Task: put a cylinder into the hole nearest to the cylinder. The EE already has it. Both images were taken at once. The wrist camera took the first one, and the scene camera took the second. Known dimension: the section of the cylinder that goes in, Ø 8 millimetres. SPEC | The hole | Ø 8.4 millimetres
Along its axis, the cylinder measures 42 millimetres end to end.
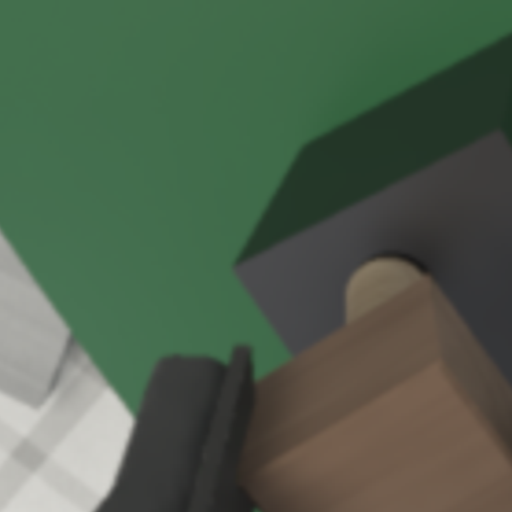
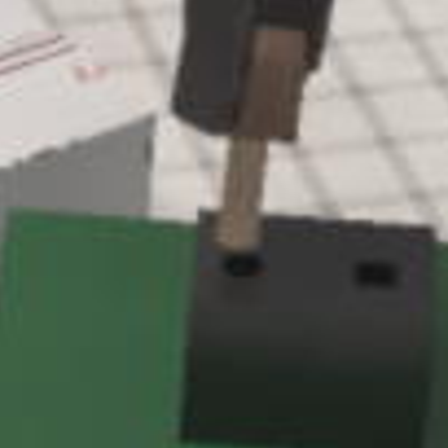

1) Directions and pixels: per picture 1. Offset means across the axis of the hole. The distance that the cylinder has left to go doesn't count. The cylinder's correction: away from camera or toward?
Away from the camera.
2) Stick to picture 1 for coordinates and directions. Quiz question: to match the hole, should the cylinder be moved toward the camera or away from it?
Away from it
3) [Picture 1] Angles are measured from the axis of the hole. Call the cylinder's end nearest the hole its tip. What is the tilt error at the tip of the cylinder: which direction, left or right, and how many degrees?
Left, 9°
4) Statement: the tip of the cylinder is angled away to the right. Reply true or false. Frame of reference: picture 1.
false
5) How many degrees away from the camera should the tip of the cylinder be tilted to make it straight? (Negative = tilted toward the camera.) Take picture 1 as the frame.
-8°
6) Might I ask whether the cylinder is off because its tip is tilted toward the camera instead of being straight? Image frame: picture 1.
No
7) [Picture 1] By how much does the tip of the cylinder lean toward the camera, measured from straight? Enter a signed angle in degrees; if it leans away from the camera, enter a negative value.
-8°
